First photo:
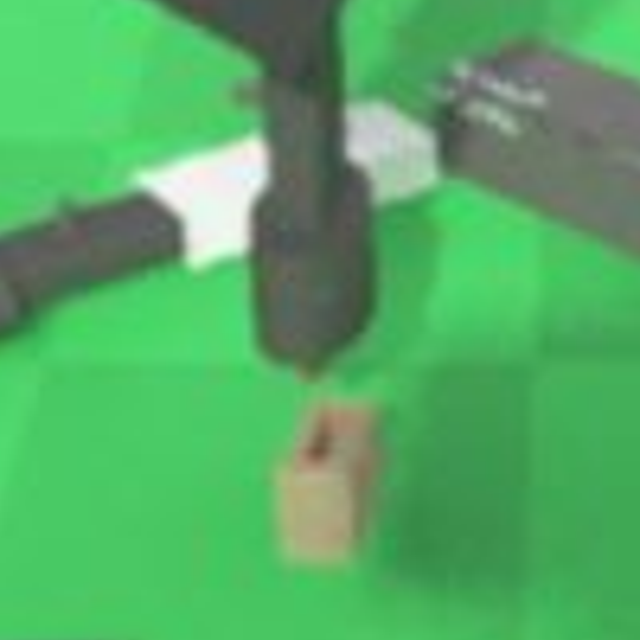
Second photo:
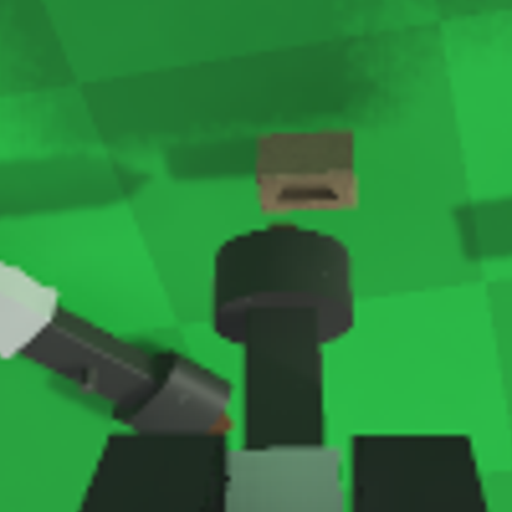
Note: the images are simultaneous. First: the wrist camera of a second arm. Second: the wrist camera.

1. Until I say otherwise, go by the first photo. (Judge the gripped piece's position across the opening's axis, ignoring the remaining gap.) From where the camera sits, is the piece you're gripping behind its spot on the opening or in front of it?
Behind
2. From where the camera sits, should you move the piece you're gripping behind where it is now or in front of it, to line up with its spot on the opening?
In front
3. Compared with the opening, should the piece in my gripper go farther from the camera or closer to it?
It should go closer to the camera.
